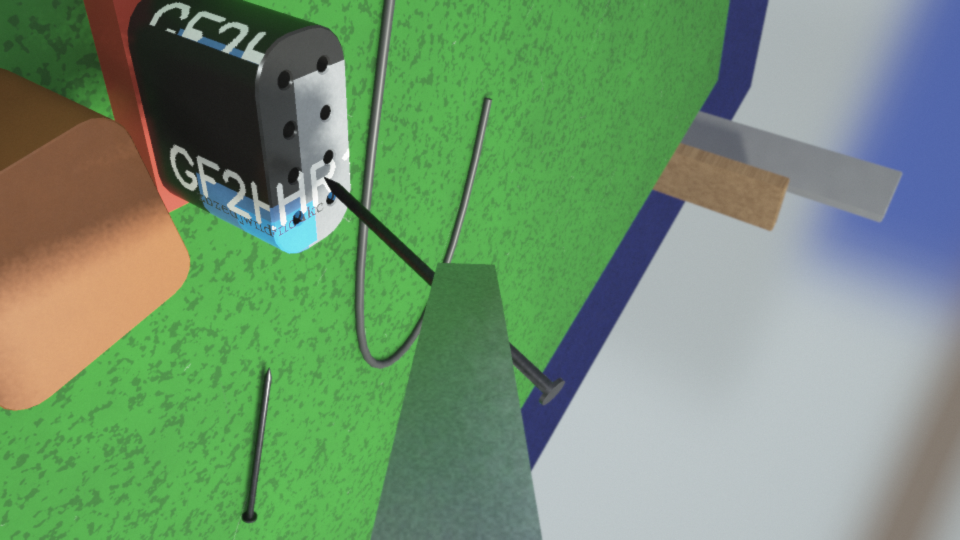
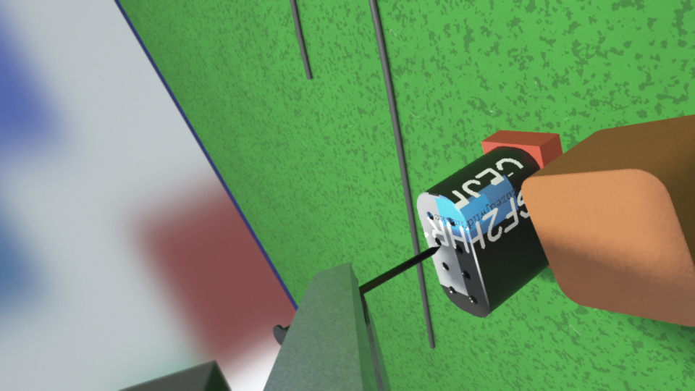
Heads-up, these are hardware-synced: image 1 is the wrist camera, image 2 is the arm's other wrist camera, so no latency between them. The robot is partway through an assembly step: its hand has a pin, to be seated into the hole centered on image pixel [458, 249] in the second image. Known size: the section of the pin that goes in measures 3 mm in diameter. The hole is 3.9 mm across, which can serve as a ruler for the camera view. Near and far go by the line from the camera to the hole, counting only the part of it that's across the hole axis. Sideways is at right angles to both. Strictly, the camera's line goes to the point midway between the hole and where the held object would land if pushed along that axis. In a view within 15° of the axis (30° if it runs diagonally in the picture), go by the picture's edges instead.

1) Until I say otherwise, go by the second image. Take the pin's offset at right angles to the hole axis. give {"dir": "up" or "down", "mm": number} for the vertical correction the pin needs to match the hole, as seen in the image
{"dir": "down", "mm": 5}
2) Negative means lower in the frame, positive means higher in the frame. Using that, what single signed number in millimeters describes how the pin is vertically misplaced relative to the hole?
+5 mm
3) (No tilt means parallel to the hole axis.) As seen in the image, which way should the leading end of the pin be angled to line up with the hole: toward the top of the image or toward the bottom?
top
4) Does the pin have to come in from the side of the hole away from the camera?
Yes
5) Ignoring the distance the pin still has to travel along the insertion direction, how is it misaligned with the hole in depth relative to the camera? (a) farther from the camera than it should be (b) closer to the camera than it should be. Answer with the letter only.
a
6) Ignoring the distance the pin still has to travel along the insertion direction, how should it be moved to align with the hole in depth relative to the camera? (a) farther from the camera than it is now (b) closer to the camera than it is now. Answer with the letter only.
b
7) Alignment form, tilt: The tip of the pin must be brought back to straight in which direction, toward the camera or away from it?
The tip must be brought back 15.7° toward the camera.
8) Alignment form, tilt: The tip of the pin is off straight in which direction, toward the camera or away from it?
The tip is off straight by 15.7° away from the camera.
